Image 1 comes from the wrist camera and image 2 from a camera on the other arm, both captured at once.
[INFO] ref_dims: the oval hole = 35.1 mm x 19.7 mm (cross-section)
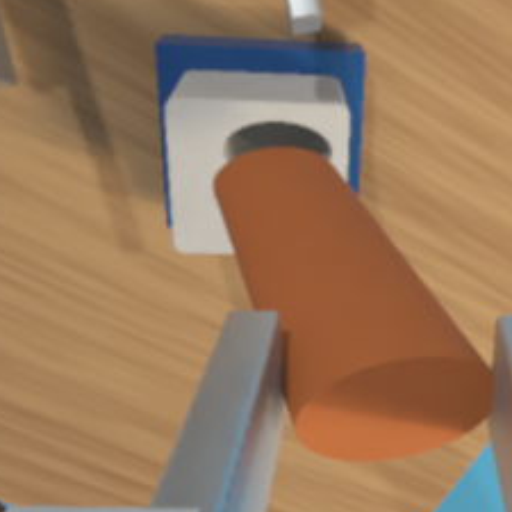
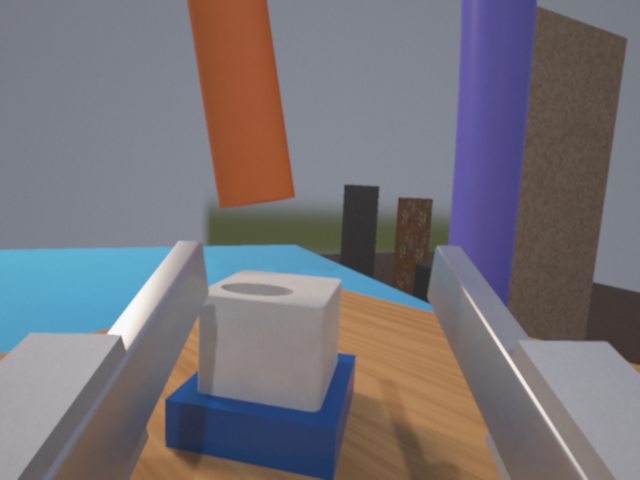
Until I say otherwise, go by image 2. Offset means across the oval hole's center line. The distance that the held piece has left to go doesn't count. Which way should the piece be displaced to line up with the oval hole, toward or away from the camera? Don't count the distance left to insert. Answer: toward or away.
away
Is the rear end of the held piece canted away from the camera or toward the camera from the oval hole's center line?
away
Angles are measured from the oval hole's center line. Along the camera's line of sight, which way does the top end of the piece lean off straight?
Away from the camera
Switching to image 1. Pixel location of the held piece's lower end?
[276, 181]
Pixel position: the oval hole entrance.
[278, 151]
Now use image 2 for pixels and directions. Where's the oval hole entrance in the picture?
[257, 289]
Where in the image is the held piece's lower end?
[257, 202]
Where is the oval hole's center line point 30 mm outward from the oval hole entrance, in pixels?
[258, 225]
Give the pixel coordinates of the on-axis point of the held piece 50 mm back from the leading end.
[239, 88]
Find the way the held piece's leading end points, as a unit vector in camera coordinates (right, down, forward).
[0.14, 0.99, 0.06]
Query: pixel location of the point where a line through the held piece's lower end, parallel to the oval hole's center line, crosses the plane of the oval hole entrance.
[254, 290]
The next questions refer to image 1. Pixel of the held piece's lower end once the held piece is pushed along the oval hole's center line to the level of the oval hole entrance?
[277, 142]
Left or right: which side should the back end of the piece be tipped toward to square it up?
Left
